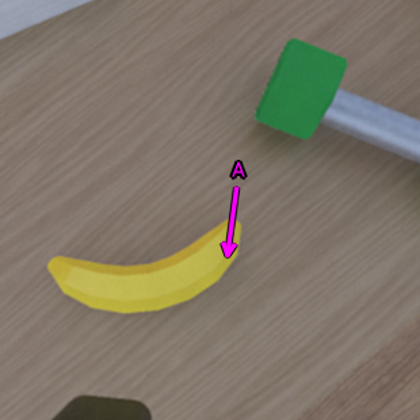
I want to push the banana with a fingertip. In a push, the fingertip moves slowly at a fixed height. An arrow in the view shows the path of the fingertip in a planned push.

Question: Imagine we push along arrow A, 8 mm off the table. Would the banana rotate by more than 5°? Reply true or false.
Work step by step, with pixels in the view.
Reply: The push goes from [236, 188] to [227, 255].
In the view, it goes mostly down.
The center of mass is at [151, 275].
The push's line passes right of the center of mass.
Pushing down, right of the center of mass, turns it clockwise.
Answer: true
